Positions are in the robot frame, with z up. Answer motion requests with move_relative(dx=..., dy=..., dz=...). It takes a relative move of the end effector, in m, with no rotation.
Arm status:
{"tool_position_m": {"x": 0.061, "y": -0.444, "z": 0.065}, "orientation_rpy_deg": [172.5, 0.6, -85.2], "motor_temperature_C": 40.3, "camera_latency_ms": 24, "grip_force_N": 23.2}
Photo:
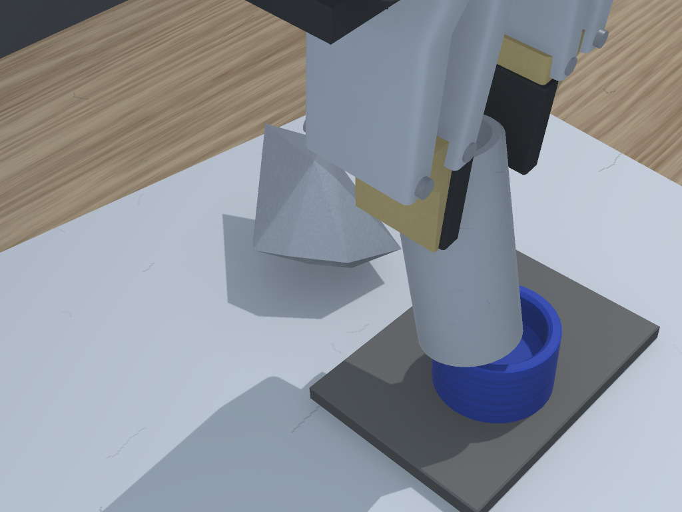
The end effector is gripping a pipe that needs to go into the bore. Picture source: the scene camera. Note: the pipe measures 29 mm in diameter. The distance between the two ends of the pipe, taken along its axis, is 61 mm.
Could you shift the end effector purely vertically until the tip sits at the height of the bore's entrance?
move_relative(dx=0.000, dy=0.000, dz=-0.005)
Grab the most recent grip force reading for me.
23.2 N
